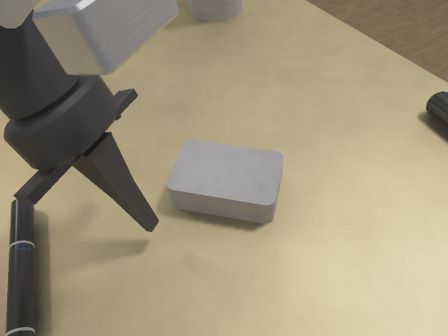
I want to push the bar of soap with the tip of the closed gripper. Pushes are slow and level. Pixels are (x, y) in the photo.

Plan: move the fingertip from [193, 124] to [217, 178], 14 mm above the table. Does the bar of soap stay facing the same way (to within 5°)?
No.
